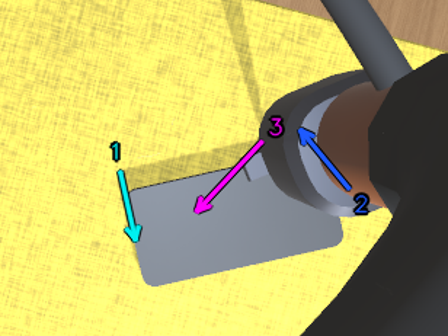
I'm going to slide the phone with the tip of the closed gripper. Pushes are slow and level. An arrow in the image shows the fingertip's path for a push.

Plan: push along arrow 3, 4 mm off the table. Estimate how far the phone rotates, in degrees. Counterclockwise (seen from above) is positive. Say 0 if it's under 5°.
17
